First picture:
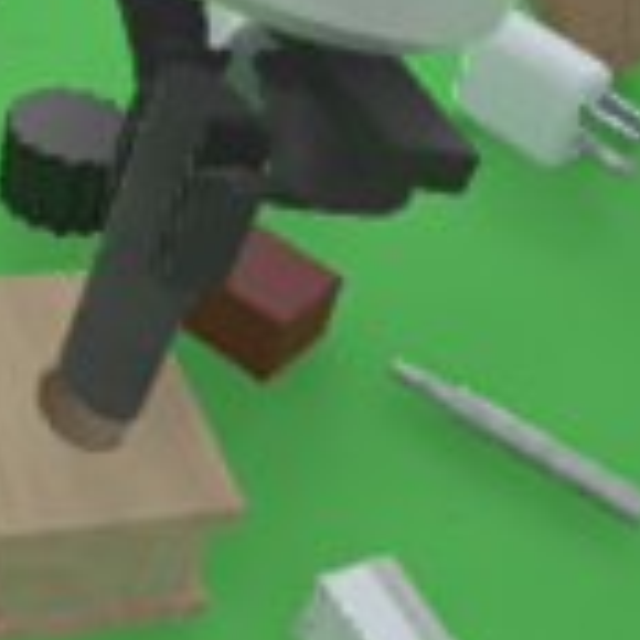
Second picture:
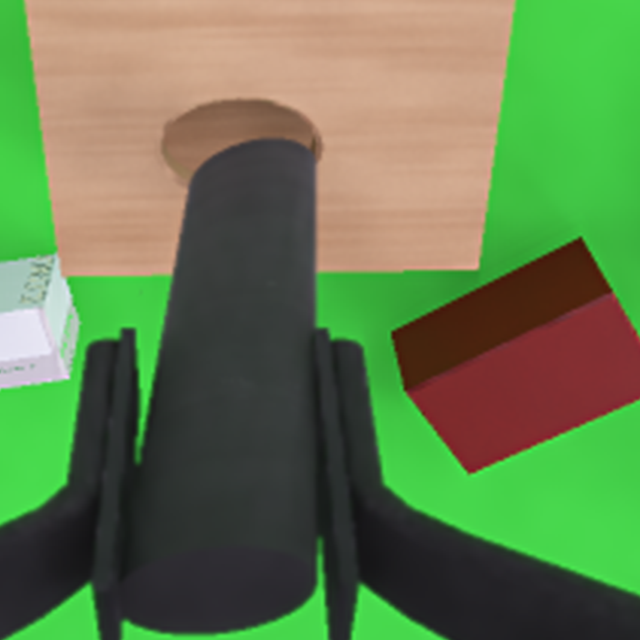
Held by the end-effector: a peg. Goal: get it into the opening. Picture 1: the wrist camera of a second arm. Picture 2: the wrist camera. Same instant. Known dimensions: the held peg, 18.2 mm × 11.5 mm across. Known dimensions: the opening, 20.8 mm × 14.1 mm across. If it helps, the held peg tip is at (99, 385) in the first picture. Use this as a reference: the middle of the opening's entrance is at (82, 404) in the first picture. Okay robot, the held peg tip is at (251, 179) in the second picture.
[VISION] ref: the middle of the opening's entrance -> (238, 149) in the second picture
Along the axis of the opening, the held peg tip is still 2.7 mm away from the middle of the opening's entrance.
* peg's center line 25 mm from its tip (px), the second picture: (239, 304)
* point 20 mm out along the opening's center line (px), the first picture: (103, 315)
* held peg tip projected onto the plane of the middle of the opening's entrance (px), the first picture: (96, 396)
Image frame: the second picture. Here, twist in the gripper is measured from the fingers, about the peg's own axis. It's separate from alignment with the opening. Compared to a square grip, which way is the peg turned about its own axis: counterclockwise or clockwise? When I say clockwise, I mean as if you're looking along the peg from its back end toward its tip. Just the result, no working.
counterclockwise
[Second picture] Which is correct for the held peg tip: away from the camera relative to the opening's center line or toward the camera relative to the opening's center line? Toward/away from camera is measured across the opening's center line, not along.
away
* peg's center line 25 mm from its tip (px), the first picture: (141, 279)
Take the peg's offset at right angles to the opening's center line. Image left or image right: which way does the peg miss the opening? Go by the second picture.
Image right
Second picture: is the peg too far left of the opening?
no
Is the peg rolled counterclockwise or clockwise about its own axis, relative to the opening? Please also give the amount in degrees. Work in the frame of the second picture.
25.5° counterclockwise
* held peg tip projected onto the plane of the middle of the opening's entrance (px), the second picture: (251, 169)
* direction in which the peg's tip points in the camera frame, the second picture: [0.08, -0.57, 0.82]
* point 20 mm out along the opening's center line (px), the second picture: (241, 231)
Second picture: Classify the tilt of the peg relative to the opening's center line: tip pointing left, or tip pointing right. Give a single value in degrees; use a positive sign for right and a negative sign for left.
4.7
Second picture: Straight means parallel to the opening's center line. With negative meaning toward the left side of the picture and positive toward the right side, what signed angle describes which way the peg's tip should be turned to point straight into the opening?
-4.7°
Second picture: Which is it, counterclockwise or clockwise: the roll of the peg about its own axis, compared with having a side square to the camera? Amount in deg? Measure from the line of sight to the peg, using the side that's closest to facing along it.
30.4° counterclockwise
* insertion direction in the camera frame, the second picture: [0.00, -0.51, 0.86]
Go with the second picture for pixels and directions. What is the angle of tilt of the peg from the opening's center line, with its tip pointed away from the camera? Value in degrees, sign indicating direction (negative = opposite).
-3.9
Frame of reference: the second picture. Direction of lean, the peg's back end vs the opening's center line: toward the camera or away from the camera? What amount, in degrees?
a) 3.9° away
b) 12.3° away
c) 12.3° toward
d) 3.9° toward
a
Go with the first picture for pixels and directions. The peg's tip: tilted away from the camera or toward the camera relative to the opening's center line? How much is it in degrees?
2.2° away
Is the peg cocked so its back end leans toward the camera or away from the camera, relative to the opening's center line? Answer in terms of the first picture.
toward
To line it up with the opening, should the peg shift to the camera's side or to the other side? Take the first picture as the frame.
the camera's side
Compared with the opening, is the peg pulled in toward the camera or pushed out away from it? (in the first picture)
Pushed out
